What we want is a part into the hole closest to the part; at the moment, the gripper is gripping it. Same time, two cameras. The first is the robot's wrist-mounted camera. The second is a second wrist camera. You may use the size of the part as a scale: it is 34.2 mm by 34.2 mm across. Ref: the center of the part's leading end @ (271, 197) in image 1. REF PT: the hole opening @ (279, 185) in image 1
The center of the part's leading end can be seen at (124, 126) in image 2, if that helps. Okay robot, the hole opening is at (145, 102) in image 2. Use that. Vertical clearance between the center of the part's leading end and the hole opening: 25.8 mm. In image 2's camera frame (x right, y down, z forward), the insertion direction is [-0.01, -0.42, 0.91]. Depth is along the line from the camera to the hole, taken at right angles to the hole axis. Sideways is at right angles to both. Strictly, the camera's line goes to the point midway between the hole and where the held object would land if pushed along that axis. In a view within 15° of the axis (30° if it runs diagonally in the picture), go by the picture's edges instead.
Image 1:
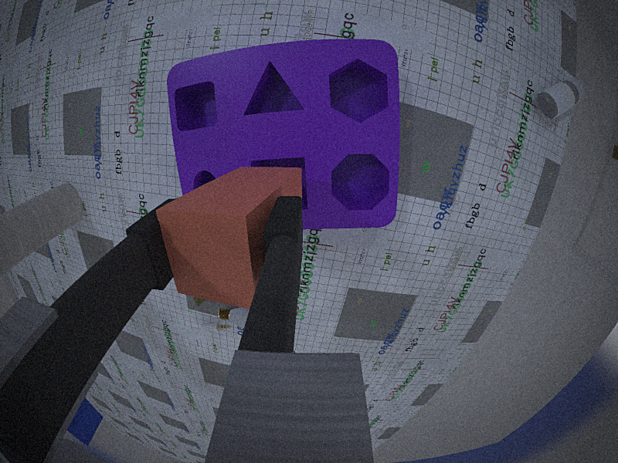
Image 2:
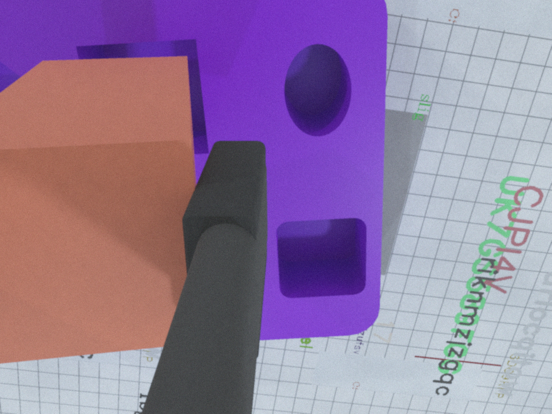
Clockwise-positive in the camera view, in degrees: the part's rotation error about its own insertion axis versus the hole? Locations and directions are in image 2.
3°
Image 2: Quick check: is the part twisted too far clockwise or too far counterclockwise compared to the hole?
clockwise
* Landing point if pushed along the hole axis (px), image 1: (279, 185)
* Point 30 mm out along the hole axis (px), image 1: (270, 200)
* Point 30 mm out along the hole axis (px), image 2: (120, 131)
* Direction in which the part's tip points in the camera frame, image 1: [0.21, -0.40, 0.89]
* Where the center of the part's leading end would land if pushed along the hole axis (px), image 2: (145, 102)
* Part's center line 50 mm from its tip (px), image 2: (97, 207)
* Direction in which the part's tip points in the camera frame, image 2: [-0.15, -0.41, 0.90]
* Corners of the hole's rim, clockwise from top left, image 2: (76, 46), (195, 39), (208, 153), (99, 159)
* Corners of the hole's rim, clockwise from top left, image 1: (250, 160), (304, 157), (307, 209), (256, 211)
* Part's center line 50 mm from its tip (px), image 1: (229, 237)
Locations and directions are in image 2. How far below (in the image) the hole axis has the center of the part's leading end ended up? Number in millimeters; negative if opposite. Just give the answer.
0.0
